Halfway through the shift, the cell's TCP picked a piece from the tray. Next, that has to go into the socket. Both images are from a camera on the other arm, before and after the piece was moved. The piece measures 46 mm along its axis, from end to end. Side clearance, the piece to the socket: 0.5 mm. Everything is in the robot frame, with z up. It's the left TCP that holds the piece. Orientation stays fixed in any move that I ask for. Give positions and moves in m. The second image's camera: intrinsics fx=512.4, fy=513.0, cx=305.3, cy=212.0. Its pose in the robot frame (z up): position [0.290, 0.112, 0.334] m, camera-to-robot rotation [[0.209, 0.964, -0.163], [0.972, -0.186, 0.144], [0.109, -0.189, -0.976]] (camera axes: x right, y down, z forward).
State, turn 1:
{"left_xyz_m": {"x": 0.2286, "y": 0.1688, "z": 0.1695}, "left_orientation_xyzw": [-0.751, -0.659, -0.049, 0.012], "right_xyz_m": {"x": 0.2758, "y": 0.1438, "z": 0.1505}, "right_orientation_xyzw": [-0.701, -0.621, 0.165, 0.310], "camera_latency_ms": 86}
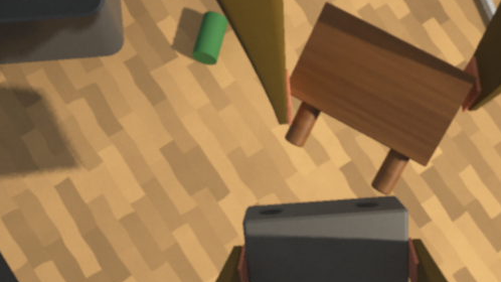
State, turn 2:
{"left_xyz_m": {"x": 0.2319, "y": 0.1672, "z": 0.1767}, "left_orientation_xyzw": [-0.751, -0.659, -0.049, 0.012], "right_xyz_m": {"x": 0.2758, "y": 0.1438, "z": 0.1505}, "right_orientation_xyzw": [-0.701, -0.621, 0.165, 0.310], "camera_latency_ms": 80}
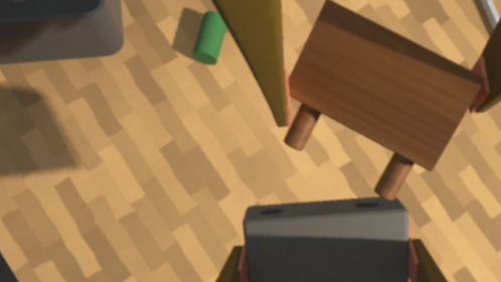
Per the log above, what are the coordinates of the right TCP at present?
{"x": 0.2758, "y": 0.1438, "z": 0.1505}
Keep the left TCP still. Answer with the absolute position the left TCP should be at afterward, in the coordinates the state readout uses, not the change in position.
{"x": 0.2319, "y": 0.1672, "z": 0.1767}
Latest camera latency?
80 ms
